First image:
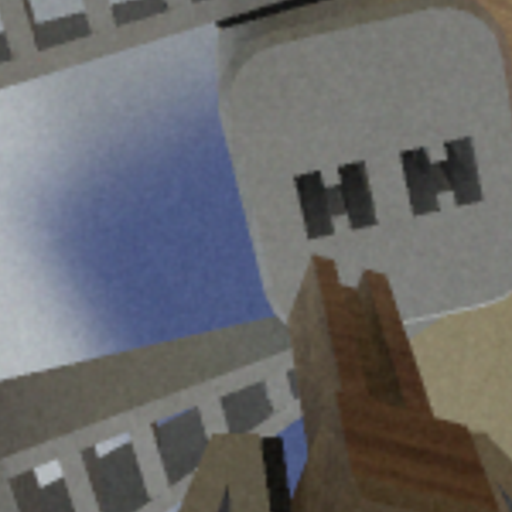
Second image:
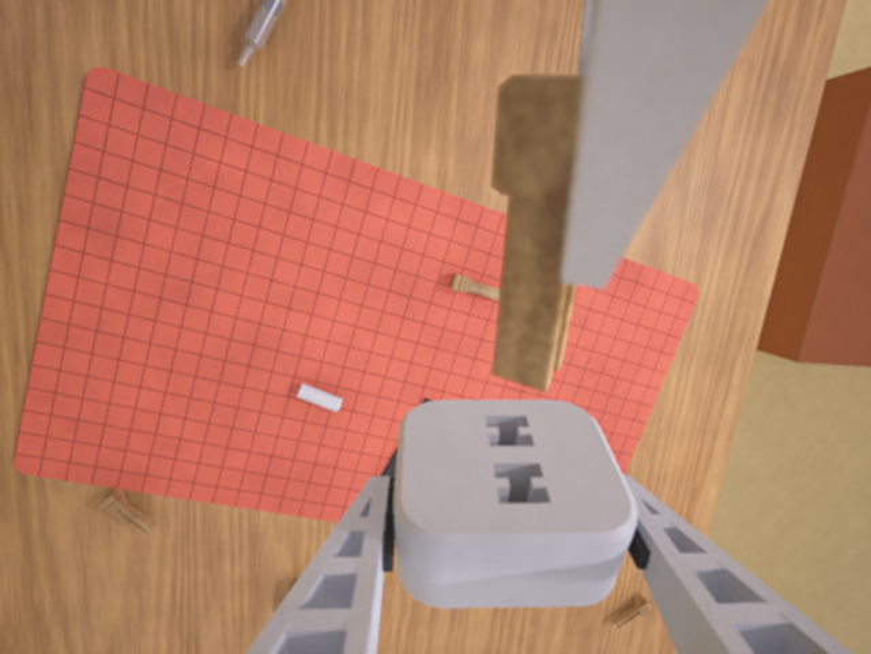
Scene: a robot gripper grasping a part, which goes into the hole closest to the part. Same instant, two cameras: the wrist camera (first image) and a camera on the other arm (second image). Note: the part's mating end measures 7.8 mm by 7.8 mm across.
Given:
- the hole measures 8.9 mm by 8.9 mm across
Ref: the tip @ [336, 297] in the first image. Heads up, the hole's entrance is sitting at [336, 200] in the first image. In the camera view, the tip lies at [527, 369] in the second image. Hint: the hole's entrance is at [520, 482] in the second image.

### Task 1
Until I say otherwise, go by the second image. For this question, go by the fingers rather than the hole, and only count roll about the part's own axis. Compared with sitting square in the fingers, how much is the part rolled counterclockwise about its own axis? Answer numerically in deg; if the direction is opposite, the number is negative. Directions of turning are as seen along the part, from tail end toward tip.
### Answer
-16

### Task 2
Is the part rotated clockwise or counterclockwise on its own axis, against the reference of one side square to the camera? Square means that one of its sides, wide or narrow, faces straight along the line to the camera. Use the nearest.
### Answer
clockwise

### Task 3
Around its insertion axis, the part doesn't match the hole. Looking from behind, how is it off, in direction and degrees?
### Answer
Clockwise by 31°

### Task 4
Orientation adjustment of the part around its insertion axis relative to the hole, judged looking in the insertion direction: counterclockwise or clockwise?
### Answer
counterclockwise

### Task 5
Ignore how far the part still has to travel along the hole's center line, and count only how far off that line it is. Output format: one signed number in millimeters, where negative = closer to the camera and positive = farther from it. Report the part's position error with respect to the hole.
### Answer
-3.4

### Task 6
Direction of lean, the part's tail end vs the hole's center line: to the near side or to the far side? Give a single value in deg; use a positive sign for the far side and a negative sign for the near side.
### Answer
0
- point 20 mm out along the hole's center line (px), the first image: [358, 278]
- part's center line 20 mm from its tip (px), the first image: [365, 416]
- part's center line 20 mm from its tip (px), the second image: [546, 236]
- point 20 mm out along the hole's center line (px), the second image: [534, 395]
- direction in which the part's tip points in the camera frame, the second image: [-0.01, 0.86, 0.51]
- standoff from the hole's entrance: 27.1 mm
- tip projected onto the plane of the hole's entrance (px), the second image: [509, 495]
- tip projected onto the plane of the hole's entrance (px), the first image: [309, 187]
